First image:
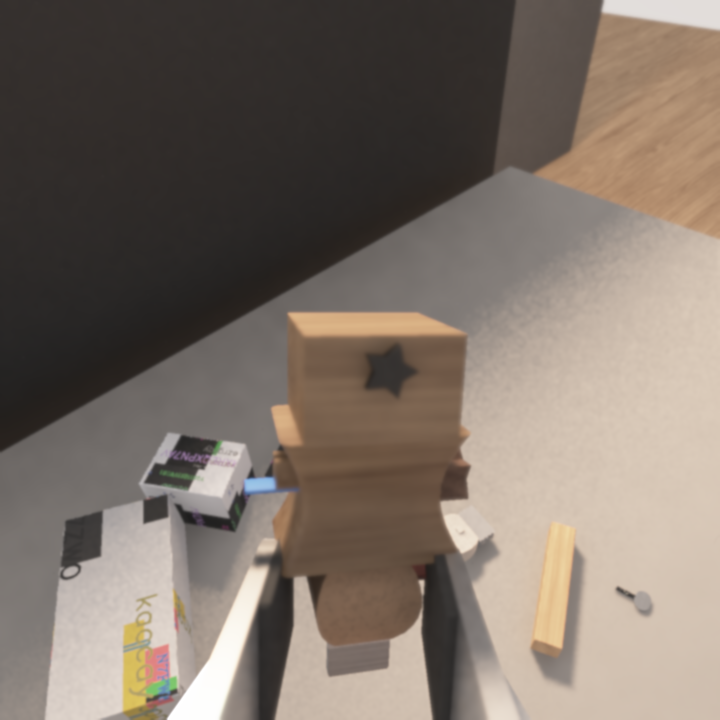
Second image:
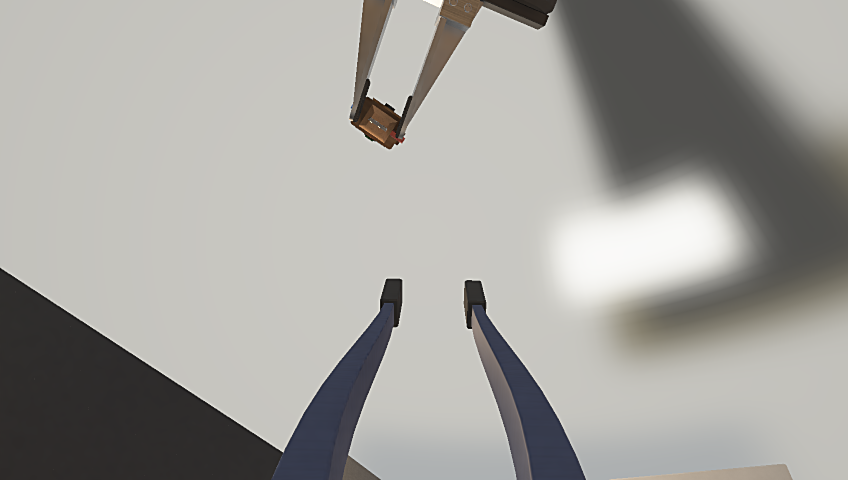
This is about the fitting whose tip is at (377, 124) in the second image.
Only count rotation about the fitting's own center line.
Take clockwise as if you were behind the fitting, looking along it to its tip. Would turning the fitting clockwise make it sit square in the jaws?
Yes

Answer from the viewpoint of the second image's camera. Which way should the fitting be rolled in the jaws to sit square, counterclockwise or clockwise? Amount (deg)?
Counterclockwise, 14°

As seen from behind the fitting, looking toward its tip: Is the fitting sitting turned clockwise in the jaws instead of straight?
No
